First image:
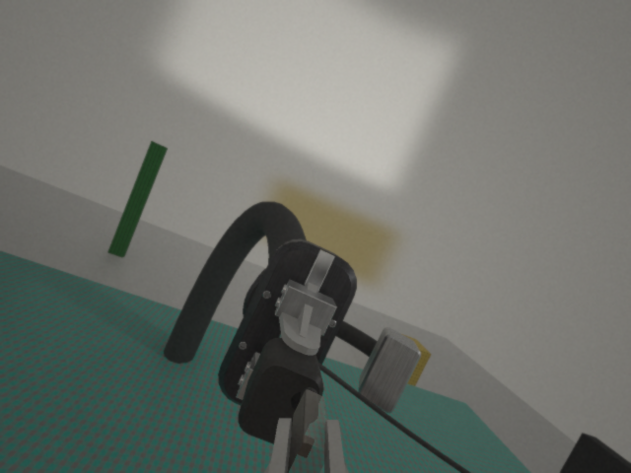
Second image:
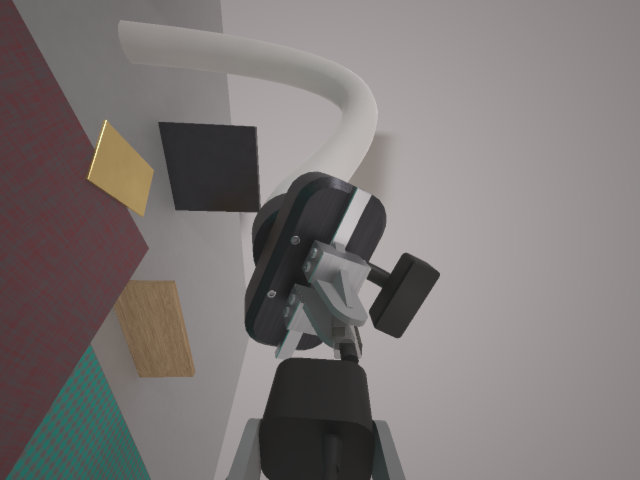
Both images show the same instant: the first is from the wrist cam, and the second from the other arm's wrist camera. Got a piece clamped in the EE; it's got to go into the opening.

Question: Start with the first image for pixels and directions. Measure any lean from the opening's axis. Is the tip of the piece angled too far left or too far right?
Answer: Too far right
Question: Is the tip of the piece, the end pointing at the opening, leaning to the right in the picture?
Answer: Yes
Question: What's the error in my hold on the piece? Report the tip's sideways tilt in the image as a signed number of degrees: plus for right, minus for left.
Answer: 5.5°
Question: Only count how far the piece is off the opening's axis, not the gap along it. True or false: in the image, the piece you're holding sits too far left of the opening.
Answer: False
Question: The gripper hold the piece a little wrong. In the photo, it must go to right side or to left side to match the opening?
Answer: Left side
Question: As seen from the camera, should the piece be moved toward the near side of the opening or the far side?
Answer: far
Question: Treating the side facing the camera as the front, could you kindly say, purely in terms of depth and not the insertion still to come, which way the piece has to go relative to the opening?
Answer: Toward the back
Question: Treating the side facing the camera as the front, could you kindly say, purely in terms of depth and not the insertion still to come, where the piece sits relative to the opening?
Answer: In front of it
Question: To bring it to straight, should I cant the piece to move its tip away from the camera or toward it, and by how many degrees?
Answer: Tip away from the camera, 1.7°
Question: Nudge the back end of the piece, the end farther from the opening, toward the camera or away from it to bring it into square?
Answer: Toward the camera
